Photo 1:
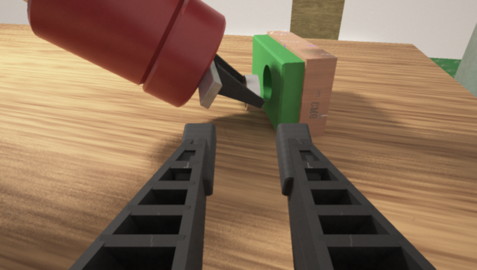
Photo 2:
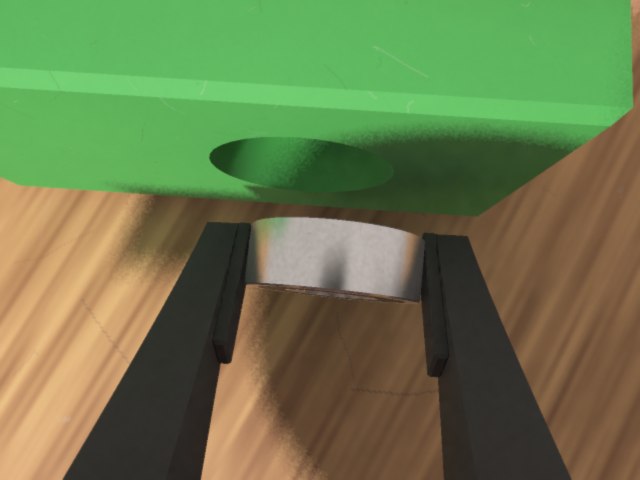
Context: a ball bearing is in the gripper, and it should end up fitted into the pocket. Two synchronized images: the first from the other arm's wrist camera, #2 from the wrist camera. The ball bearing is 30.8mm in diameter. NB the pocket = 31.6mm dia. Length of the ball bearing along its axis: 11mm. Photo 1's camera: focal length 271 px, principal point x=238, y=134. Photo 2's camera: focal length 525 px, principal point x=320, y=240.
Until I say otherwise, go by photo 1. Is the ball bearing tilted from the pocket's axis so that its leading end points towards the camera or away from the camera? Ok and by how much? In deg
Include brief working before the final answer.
If it were straight, the ball bearing would be seen about 78° from end-on
It's seen about 80° from end-on
Its rear end leans 80 - 78 = 2° away from the camera, so its leading end points towards the camera
Answer: Towards, 2°
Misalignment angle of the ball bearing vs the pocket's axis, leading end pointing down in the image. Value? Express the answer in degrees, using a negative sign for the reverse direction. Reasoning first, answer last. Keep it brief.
Leading end at x=257, y=92
10 mm back along its center line: x=245, y=92
If it were straight, that would be at x=245, y=92
The difference has a component of 0.0 px up in the image
At about 1.18 px/mm, that's 0.0 / 1.18 = 0.0 mm
Its rear end leans asin(0.0 / 10) = 0° that way
Answer: 0
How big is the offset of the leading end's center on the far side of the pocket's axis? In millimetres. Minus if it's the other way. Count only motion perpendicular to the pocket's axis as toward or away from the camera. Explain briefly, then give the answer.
Photo 1: leading end at x=257, y=92, pocket at x=267, y=83
Photo 2: leading end at x=337, y=235, pocket at x=301, y=168
Let g be the gap along the axis, d the offset away from photo 1's camera, and s the offset downward in photo 1
s ≈ 7.3 mm
In photo 1 it looks 8.8 mm out along the axis: 0.97 g + 0.25 d = 8.8
In photo 2 it looks 7.3 mm across the axis (right is positive): -0.91 d + 0.42 s = 7.3
Solving: g = 10.3 mm, d = -4.7 mm
Answer: -4.7
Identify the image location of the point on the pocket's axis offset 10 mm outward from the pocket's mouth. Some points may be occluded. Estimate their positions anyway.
x=255, y=83
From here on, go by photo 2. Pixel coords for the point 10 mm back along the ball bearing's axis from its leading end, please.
x=331, y=291
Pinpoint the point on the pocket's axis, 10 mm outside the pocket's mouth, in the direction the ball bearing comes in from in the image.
x=297, y=225
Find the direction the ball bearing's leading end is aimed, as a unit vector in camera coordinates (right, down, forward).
[0.11, -0.98, 0.14]
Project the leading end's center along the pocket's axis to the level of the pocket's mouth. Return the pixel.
x=341, y=179
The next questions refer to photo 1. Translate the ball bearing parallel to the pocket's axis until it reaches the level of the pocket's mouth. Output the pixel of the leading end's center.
x=268, y=91
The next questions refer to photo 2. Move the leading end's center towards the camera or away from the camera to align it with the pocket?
Towards
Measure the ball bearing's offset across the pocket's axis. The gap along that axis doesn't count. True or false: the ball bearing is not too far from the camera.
False
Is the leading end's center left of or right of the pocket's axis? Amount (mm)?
Right, 7.1 mm
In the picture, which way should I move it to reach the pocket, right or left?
left
